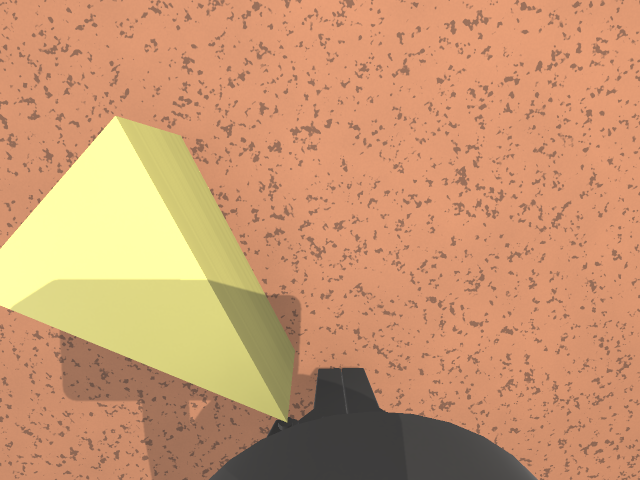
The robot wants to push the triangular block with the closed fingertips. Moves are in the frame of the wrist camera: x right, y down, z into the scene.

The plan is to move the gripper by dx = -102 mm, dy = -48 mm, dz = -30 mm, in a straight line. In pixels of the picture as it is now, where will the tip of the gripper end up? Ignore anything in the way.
(40, 277)

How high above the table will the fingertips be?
24 mm

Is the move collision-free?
No
